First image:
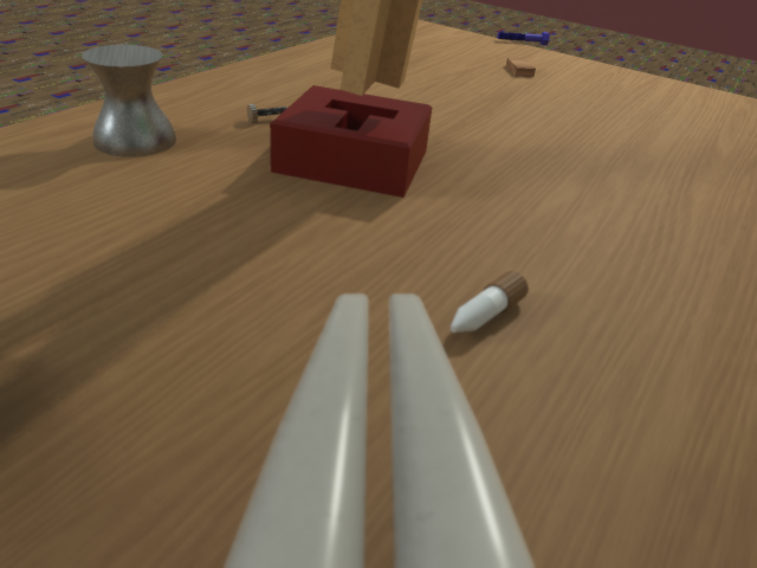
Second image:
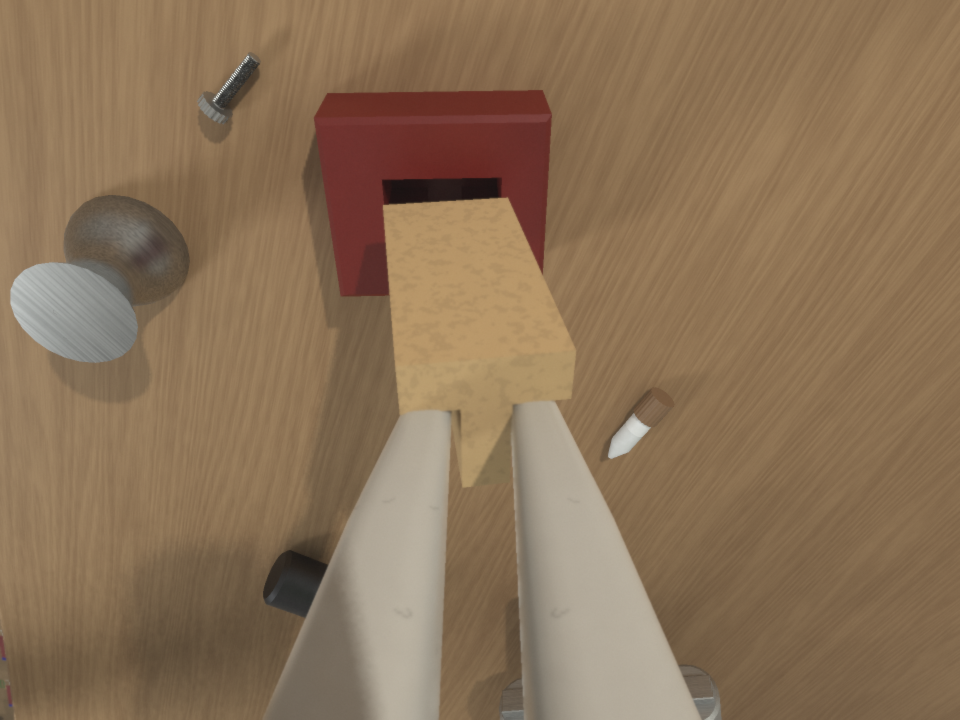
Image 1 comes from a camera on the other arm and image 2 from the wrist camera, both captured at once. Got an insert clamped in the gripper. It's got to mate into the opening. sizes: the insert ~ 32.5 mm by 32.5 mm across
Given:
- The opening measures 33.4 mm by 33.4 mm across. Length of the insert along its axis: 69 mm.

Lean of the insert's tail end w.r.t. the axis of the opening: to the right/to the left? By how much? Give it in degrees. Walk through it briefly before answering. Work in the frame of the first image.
Tip at [361, 81]
30 mm back along its center line: [374, 11]
If it were straight, that would be at [366, 9]
The difference has a component of 8.1 px to the right
At about 2.41 px/mm, that's 8.1 / 2.41 = 3.4 mm
Its tail end leans asin(3.4 / 30) = 7° that way, so its tip points to the left
=> 7° right

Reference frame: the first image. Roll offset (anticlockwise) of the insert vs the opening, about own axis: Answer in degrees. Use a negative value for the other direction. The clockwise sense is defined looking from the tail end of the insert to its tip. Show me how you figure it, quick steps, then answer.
Across its tip, its midline runs from [327, 71] to [396, 91]
Matched to the opening, that would run from [326, 71] to [396, 91]
So it's rolled about 0°
=> 0

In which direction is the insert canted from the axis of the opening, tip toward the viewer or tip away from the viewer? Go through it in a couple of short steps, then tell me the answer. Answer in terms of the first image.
If it were straight, the insert would be seen about 73° from end-on
It's seen about 71° from end-on
Its tail end leans 73 - 71 = 2° toward the viewer, so its tip points away from the viewer
=> Away
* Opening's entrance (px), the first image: [356, 116]
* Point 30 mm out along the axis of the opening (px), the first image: [360, 48]
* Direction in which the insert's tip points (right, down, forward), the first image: [-0.20, 0.78, 0.59]
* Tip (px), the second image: [447, 257]
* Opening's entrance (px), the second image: [444, 233]
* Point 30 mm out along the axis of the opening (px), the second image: [442, 285]
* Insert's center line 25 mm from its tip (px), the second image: [458, 305]
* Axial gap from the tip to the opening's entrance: 15.9 mm
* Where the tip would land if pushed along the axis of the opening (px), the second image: [448, 231]
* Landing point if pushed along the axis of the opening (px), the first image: [359, 116]
